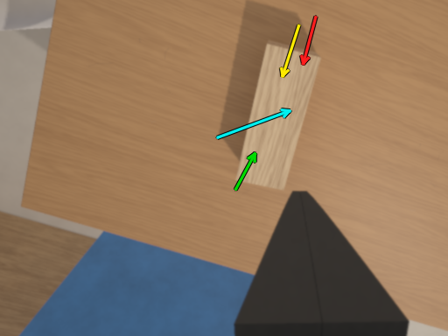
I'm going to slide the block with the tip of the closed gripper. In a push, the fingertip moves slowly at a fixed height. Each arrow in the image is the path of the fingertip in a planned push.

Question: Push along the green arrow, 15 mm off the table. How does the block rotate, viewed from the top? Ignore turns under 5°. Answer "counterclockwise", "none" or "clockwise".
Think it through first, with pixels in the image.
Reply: The push goes from [235, 189] to [254, 153].
In the image, it goes mostly up.
The center of mass is at [276, 116].
The push's line passes through the center of mass.
Pushing up, through the center of mass, slides it with almost no turn.
Answer: none
